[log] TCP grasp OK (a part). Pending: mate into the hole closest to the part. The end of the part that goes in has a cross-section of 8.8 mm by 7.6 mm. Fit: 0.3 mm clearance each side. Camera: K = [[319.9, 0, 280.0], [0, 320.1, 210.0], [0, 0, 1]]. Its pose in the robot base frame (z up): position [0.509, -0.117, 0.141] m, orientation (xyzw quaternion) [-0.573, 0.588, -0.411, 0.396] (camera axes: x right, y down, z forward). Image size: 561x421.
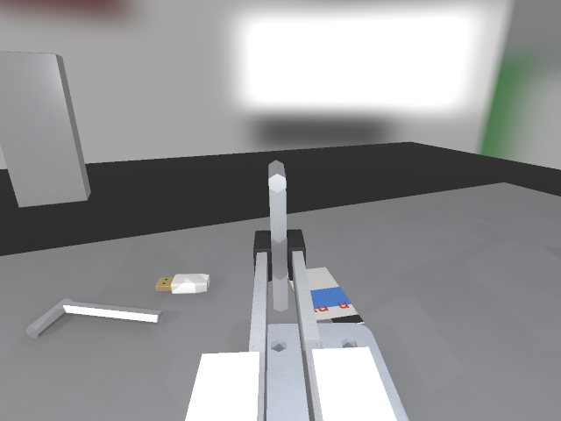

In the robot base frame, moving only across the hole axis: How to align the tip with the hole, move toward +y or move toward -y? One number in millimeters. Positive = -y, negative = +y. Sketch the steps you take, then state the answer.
Move to the right ≈ -1.1 mm, along [-0.03, -1.00, 0.00]
Move further from the camera ≈ -5.0 mm, along [1.00, -0.03, 0.00]
y: -1.1 × -1.0 + -5.0 × -0.03 = 1.2 mm
Final answer: -1.2
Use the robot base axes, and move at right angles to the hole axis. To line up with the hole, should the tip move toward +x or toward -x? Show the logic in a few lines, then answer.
Move to the right ≈ -1.1 mm, along [-0.03, -1.00, 0.00]
Move further from the camera ≈ -5.0 mm, along [1.00, -0.03, 0.00]
x: -1.1 × -0.03 + -5.0 × 1.0 = -5.0 mm
Final answer: -x
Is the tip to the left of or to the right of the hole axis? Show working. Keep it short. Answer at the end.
Tip at [280, 307], hole at [278, 345]
Gap along the axis ≈ 21.0 mm
Pushed straight in, it lands at [280, 338]
Its miss has a component of 2.1 px to the right
Scale that way ≈ 1.82 px/mm
Offset = 2.1 / 1.82 = 1.2 mm
Final answer: Right
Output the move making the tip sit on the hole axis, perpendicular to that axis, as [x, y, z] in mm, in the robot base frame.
[-5.0, 1.3, 0.0]
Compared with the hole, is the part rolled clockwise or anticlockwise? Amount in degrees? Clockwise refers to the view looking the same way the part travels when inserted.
0°
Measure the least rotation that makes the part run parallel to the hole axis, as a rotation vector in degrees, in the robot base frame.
[2, 0, 0]
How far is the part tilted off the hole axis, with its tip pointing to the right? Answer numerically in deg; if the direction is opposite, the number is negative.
2
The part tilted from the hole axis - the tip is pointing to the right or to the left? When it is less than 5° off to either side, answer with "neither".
neither
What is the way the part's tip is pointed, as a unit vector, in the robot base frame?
[0.01, -0.03, -1.00]
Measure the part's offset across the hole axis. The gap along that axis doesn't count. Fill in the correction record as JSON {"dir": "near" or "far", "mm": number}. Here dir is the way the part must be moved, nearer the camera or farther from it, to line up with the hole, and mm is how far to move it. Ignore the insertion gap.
{"dir": "near", "mm": 5.0}
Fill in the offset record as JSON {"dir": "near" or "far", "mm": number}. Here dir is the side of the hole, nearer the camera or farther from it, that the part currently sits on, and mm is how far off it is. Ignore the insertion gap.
{"dir": "far", "mm": 5.0}
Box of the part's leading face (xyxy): [274, 303, 287, 311]
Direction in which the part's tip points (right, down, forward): [0.02, 0.93, 0.36]
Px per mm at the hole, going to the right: 1.8
